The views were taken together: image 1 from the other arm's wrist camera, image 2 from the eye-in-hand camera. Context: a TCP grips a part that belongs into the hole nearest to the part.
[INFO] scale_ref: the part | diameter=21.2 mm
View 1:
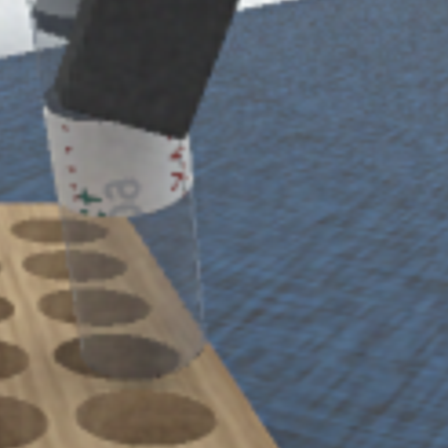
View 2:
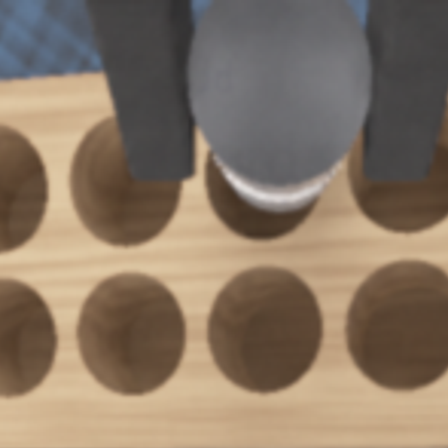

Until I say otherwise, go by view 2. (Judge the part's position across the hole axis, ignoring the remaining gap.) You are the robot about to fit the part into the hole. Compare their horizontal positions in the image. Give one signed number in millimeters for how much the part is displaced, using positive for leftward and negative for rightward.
-3.5 mm
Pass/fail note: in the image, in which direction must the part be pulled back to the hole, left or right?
Left
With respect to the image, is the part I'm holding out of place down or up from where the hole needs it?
up
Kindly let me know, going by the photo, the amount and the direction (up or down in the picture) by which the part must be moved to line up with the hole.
Down, 3.9 mm
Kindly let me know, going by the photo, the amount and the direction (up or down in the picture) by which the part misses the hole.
Up, 3.9 mm
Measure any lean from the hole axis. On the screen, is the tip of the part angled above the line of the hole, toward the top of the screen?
Yes
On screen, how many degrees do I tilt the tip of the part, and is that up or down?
11°, down
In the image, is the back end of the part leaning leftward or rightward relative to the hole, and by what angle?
Rightward, 12°
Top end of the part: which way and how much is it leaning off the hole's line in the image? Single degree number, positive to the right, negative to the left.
12°
